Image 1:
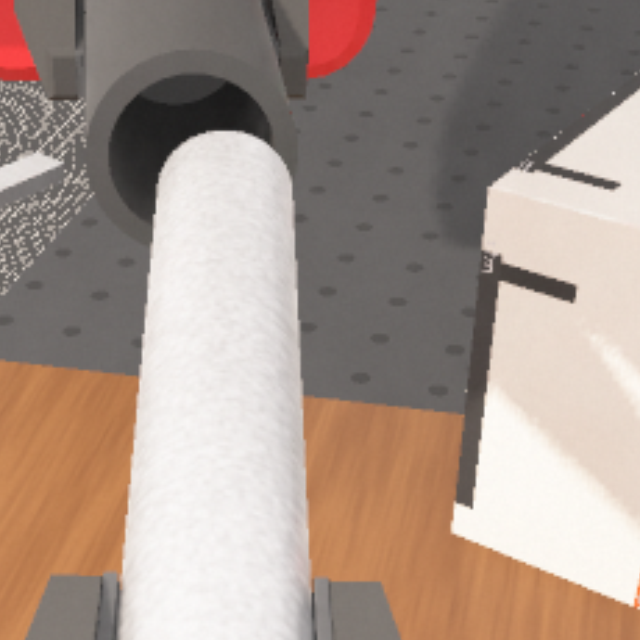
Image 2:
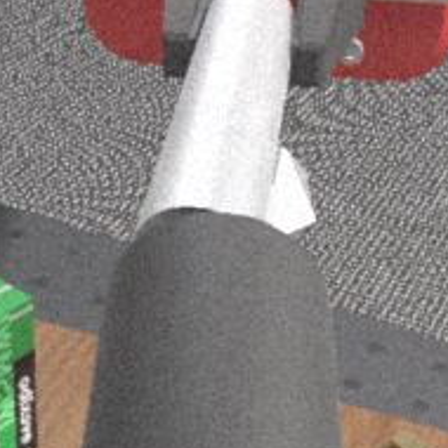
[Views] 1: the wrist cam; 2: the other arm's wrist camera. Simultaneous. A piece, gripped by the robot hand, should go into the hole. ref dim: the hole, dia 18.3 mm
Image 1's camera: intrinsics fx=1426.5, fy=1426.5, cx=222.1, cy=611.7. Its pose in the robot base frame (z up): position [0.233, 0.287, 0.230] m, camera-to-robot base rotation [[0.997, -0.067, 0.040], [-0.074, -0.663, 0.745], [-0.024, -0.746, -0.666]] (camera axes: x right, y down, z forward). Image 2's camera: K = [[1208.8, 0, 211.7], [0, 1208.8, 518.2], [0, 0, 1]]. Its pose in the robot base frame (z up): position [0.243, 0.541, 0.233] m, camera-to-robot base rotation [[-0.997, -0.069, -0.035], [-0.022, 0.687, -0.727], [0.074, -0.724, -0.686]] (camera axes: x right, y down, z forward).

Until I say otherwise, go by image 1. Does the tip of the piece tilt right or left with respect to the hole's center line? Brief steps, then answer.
Tip at [224, 194]
50 mm back along its center line: [217, 502]
If it were straight, that would be at [273, 475]
The difference has a component of 59.0 px left
At about 12.69 px/mm, that's 59.0 / 12.69 = 4.6 mm
Its tail end leans asin(4.6 / 50) = 5° that way, so its tip points right
So: Right
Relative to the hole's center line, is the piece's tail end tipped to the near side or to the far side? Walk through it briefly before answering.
If it were straight, the piece would be seen about 25° from end-on
It's seen about 28° from end-on
Its tail end leans 28 - 25 = 3° to the far side, so its tip points to the near side
So: Far side
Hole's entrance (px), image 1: [192, 157]
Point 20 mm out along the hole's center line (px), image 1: [204, 242]
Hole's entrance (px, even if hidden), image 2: [217, 313]
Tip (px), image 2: [192, 265]
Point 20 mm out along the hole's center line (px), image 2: [220, 214]
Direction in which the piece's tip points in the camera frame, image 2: [-0.11, 0.65, -0.76]
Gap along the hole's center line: 9.1 mm
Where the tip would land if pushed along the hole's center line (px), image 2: [189, 313]
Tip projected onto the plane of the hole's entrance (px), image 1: [218, 158]
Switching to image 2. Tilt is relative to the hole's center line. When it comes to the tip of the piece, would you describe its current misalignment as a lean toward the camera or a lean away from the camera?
Toward
